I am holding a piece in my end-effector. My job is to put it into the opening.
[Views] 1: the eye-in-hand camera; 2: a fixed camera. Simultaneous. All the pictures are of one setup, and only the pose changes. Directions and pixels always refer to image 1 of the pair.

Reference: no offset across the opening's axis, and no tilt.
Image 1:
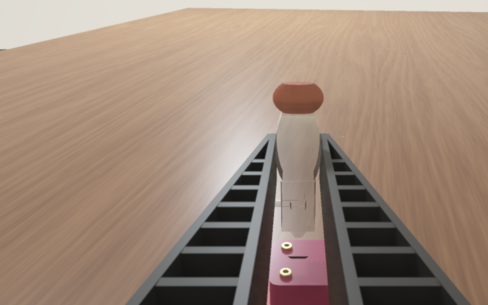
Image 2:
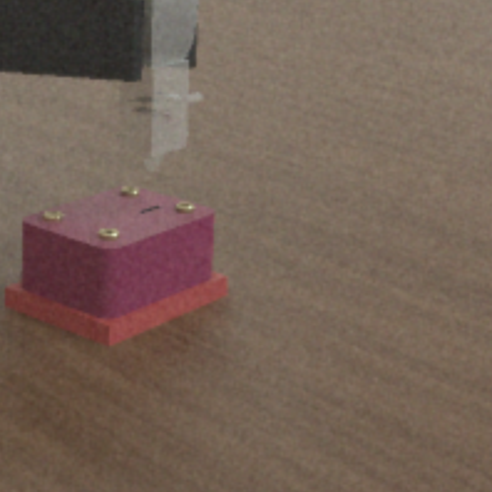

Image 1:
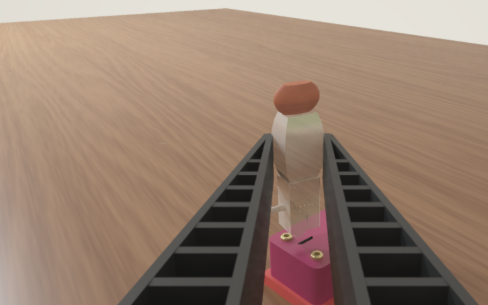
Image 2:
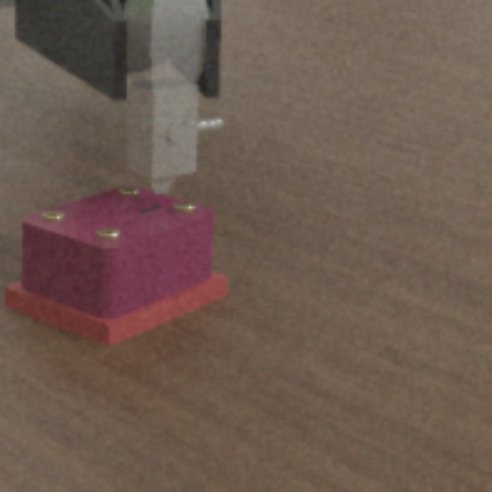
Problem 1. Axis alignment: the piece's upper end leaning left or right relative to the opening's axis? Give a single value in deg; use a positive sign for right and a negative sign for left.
0
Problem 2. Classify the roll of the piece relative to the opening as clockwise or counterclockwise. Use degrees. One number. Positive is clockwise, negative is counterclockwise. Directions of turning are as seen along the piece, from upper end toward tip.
+15
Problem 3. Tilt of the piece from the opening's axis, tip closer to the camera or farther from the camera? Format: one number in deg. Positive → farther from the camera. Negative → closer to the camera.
0
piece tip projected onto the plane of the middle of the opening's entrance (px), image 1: [299, 244]
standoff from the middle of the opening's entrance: 3 mm

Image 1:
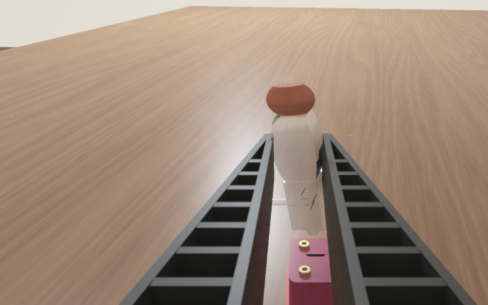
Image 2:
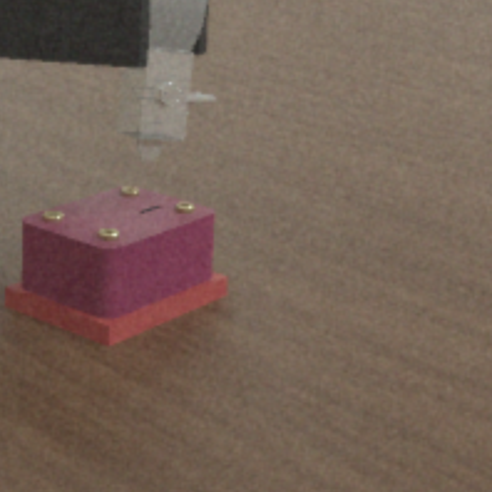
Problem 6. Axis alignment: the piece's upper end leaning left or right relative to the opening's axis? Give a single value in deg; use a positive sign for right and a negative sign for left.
-9
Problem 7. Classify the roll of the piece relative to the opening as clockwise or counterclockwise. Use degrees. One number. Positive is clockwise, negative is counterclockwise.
+17
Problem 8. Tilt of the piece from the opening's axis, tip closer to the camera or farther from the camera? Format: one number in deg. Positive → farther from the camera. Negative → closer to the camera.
+2
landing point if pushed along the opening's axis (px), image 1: [312, 259]
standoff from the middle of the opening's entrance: 10 mm

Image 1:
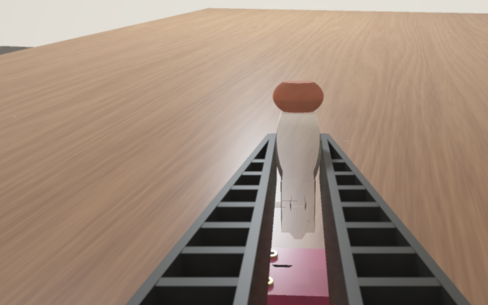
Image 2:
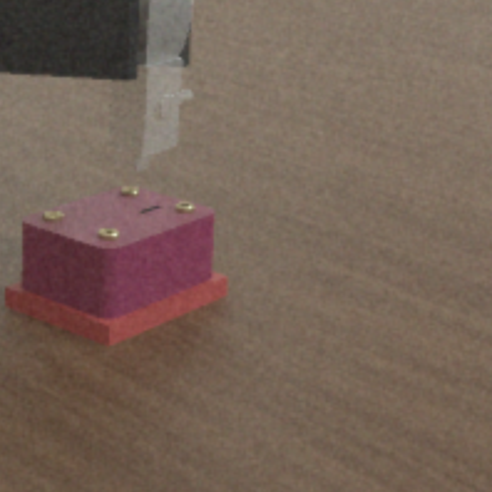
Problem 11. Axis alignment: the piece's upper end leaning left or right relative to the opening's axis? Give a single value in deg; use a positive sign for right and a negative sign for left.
0
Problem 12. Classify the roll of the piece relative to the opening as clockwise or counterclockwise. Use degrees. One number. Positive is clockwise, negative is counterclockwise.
-3
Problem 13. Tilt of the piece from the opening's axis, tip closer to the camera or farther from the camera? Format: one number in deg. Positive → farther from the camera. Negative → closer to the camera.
-3
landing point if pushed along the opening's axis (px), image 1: [298, 263]
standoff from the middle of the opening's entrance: 10 mm

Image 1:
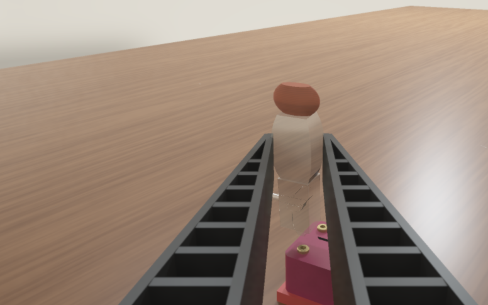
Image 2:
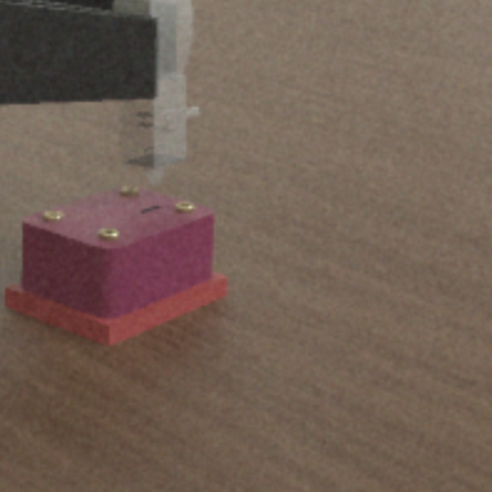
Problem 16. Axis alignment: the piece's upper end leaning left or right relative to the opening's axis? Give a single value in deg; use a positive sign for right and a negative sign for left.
-2
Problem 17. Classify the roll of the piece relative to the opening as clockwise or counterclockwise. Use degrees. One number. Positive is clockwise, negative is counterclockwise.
-2
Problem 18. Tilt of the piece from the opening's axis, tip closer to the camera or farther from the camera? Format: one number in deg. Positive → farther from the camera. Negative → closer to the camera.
+3
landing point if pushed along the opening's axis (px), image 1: [300, 242]
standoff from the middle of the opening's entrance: 3 mm

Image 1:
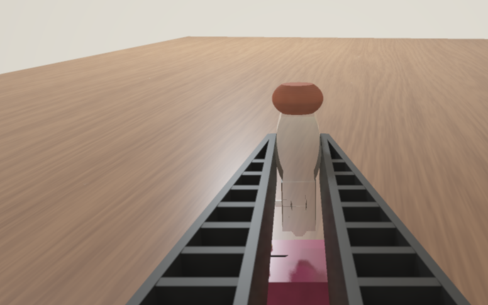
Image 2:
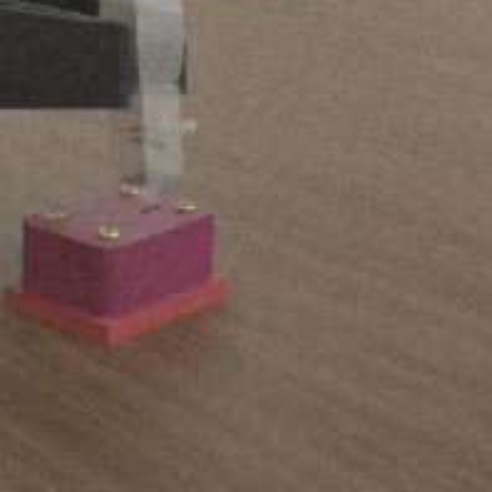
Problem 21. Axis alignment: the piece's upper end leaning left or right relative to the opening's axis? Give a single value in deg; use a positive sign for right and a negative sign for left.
-1
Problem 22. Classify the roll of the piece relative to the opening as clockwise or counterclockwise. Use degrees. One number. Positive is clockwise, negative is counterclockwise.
0
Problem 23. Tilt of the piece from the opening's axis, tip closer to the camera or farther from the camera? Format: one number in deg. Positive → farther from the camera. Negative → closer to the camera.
+5
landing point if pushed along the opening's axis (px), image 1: [299, 247]
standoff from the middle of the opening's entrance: 5 mm
